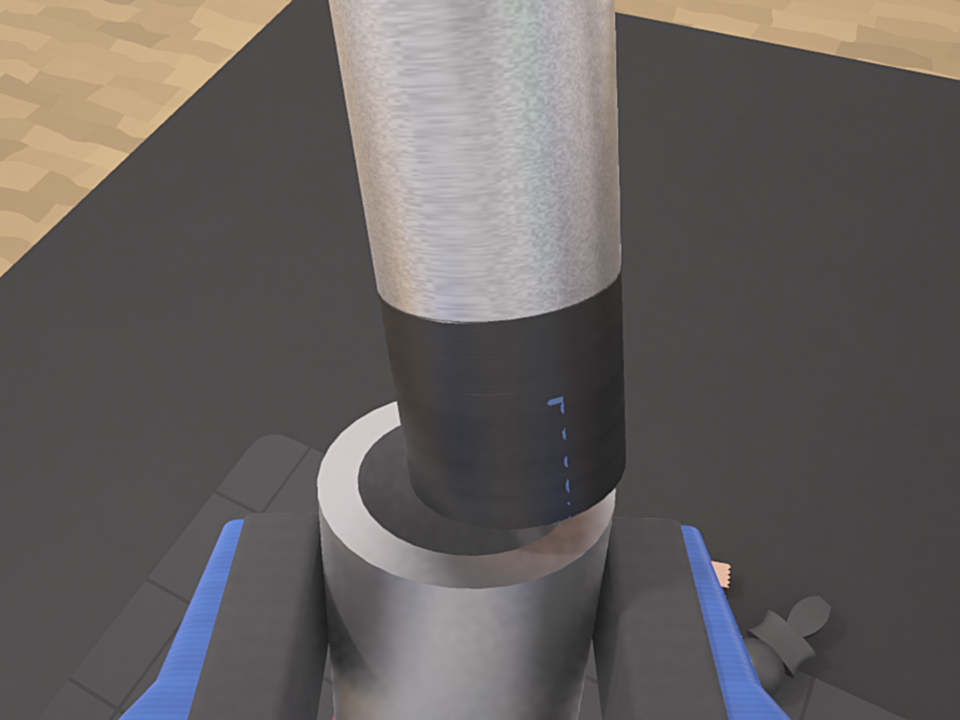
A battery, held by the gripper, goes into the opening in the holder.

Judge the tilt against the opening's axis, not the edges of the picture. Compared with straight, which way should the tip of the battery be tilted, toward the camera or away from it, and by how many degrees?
Away from the camera, 4°
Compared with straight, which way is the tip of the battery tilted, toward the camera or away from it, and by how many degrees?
Toward the camera, 4°
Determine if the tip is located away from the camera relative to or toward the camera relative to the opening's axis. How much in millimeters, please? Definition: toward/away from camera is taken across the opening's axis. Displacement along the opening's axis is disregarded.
0.3 mm toward
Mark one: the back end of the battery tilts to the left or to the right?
left
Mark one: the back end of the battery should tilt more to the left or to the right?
right
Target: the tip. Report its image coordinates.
(516, 462)
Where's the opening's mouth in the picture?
(467, 476)
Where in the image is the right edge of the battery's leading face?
(625, 457)
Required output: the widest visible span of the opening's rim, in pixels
219
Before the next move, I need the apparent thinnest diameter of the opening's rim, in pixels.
143
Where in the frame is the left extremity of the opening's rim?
(359, 468)
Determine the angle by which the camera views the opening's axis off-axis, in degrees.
50
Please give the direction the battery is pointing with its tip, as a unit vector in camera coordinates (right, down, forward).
[0.10, 0.88, 0.47]
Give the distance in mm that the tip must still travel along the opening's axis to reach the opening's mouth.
2.4 mm
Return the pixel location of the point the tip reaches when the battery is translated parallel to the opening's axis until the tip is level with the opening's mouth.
(515, 481)
